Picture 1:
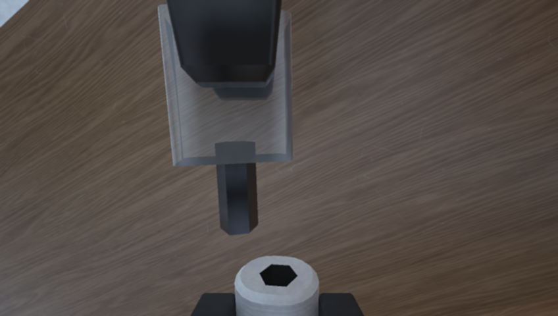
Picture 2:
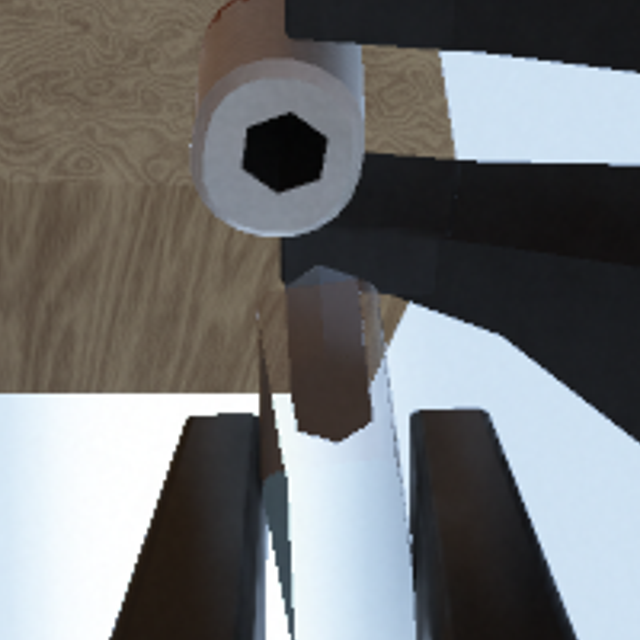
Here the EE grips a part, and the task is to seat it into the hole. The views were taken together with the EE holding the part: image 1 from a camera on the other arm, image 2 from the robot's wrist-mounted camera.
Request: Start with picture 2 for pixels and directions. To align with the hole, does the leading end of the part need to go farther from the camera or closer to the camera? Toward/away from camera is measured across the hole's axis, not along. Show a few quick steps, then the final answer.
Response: Picture 2: tip at (323, 297), hole at (284, 153)
Picture 1: tip at (239, 227), hole at (278, 274)
Let g be the gap along the axis, d the offset away from picture 2's camera, and s the offset to the right in picture 2
s ≈ 3.5 mm
In picture 2 it looks 12.4 mm out along the axis: 0.48 g + 0.88 d - 0.02 s = 12.4
In picture 1 it looks 8.3 mm out along the axis: 0.83 g - 0.56 s = 8.3
Solving: g = 12.4 mm, d = 7.4 mm
=> closer
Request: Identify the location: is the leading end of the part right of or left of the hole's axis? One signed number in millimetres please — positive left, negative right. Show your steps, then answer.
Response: Tip at (323, 297), hole at (284, 153)
Gap along the axis ≈ 12.5 mm
Pushed straight in, it lands at (322, 224)
Its miss has a component of 38.4 px right
Scale that way ≈ 11.0 px/mm
Offset = 38.4 / 11.0 = 3.5 mm
=> -3.5
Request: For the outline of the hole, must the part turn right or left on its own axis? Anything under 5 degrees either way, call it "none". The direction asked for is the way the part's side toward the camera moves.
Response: right
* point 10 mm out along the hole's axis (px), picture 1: (277, 230)
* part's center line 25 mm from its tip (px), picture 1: (232, 93)
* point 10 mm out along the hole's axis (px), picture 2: (283, 209)
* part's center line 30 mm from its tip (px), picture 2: (340, 514)
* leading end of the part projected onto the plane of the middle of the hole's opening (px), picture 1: (241, 286)
